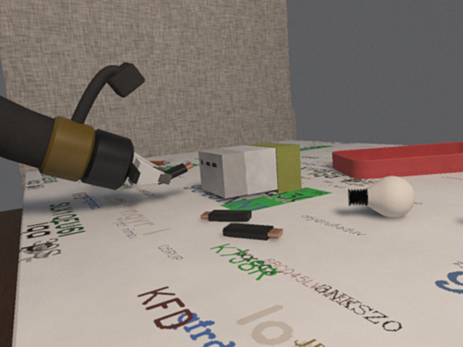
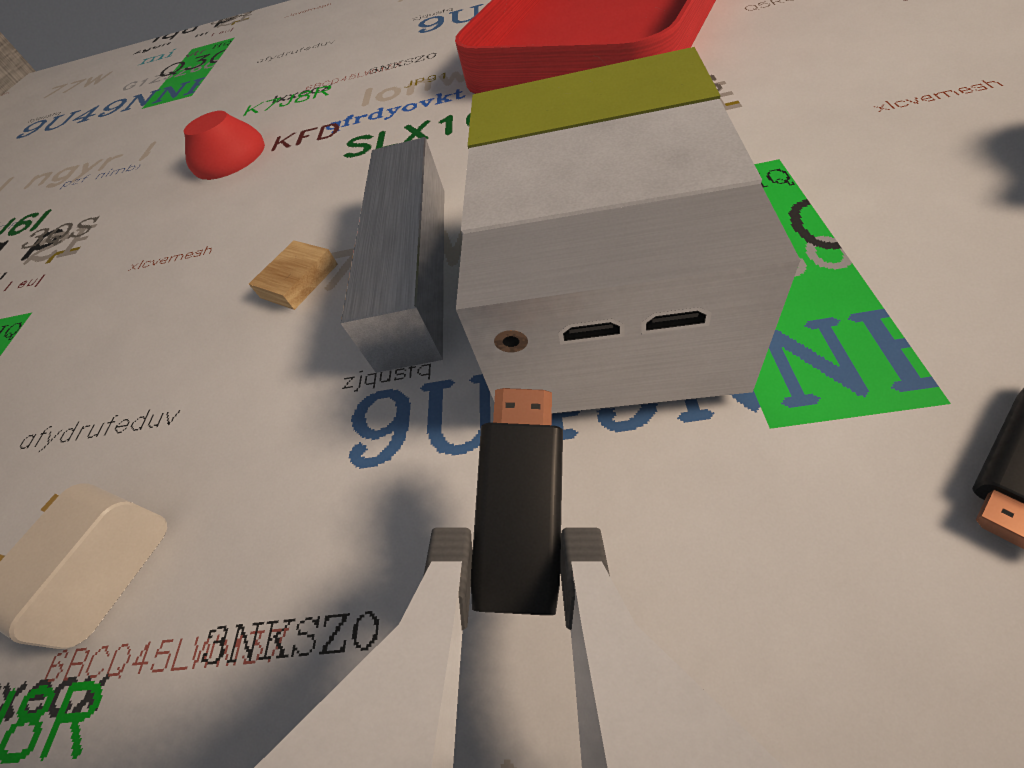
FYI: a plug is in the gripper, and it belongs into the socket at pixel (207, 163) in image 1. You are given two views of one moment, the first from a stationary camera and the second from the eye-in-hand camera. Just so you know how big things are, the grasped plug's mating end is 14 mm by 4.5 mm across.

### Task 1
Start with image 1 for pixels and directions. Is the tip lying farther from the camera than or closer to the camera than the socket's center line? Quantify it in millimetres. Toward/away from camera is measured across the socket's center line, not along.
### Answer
Farther, 18 mm
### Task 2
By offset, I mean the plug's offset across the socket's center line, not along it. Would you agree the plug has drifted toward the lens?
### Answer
No
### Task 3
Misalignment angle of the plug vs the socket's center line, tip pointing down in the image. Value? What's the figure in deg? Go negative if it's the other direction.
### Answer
-17
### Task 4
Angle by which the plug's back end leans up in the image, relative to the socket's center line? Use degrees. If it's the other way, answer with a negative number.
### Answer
-17
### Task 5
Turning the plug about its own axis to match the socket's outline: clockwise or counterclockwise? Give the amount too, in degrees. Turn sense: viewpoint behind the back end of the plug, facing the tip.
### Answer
Counterclockwise, 11 degrees
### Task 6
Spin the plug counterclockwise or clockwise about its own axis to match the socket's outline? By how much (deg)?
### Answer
Counterclockwise, 11 degrees
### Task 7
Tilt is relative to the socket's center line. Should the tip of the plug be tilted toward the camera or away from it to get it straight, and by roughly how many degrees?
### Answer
Away from the camera, 9°
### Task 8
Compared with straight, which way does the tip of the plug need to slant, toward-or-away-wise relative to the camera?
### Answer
Away from the camera
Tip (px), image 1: x=191, y=164
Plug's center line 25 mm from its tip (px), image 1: x=174, y=172
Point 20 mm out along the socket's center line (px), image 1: x=193, y=165
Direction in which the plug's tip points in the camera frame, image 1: [0.86, -0.43, 0.26]
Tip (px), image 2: x=523, y=391
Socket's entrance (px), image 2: x=591, y=331
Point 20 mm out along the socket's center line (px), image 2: x=599, y=395
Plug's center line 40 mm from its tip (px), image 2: x=516, y=563
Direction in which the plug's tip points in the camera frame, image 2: [0.05, -0.96, 0.27]
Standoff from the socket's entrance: 16 mm
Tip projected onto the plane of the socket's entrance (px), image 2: x=522, y=340
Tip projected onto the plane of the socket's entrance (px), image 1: x=202, y=162
